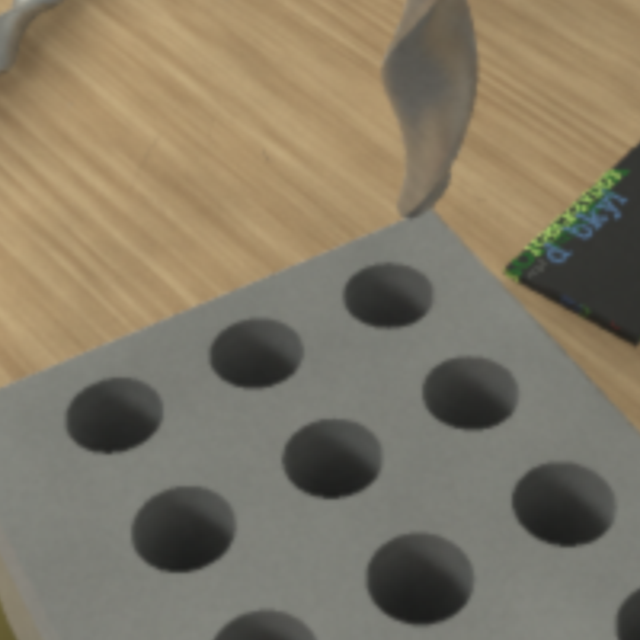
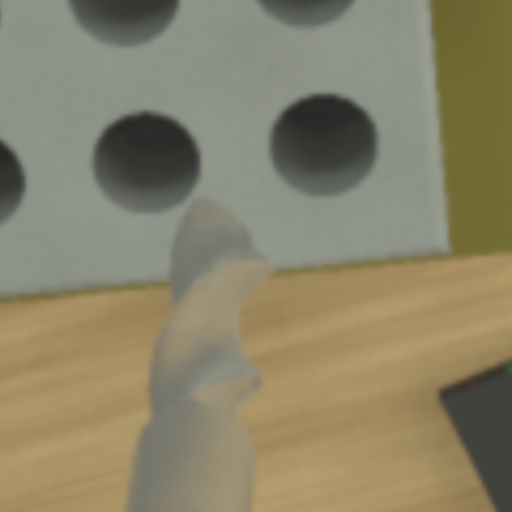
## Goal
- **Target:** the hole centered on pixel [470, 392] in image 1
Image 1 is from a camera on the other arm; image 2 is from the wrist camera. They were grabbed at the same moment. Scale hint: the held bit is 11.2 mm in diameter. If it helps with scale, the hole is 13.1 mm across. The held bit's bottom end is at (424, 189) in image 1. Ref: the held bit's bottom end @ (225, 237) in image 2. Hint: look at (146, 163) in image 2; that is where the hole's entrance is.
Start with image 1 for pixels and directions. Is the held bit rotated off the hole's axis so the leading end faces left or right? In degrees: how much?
Left, 1°
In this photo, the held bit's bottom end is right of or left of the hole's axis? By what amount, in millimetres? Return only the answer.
Left, 7 mm
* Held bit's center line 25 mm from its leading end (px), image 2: (212, 333)
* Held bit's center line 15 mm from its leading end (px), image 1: (428, 95)
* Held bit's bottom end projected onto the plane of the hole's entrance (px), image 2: (228, 143)
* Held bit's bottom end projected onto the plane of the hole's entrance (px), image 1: (421, 349)
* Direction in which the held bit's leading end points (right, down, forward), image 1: [0.00, 0.65, 0.76]
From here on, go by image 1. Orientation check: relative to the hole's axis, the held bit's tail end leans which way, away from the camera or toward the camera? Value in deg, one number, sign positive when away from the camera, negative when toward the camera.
-2
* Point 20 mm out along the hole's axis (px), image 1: (476, 288)
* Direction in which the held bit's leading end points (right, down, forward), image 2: [0.06, -0.42, 0.91]
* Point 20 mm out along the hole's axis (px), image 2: (139, 227)
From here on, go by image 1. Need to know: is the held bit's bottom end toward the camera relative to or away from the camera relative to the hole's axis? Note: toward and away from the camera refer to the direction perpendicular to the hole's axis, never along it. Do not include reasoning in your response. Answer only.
Away
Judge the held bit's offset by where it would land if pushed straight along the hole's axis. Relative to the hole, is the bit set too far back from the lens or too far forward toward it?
Too far back from the lens, 7 mm.
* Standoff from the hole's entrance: 29 mm
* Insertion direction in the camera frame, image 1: [0.02, 0.68, 0.73]
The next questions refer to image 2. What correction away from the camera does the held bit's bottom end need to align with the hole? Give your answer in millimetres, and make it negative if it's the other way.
+3
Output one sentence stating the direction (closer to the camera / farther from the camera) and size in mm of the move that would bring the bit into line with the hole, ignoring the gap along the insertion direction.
Move it 3 mm farther from the camera.
